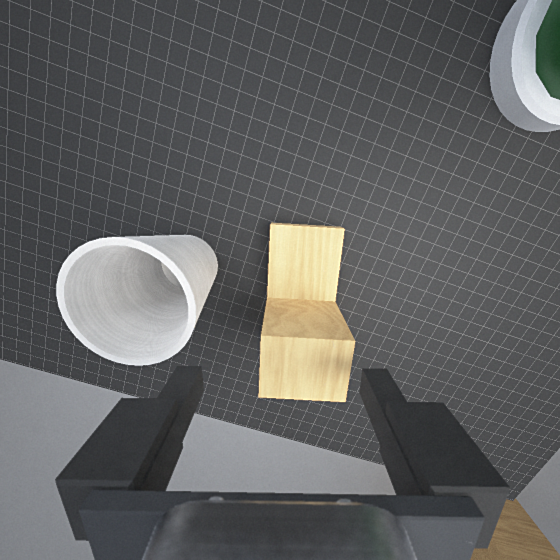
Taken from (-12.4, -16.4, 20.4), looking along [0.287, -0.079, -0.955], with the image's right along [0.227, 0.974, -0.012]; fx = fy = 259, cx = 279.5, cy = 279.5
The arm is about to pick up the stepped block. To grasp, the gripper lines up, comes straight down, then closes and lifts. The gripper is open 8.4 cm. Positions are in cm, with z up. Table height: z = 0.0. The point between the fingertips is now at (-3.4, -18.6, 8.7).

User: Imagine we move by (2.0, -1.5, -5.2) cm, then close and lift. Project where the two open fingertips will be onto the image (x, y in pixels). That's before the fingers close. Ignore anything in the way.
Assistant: (212, 357) and (323, 358)

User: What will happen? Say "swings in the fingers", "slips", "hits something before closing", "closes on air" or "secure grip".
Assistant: hits something before closing

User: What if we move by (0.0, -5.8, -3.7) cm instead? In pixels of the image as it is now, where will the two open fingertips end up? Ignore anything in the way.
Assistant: (138, 357) and (260, 359)

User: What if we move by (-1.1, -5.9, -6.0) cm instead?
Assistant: (149, 328) and (259, 329)

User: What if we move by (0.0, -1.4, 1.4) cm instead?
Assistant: (167, 401) and (339, 404)

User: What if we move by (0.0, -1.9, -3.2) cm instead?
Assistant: (190, 351) and (317, 352)

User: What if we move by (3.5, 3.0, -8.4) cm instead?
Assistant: (276, 340) and (372, 341)
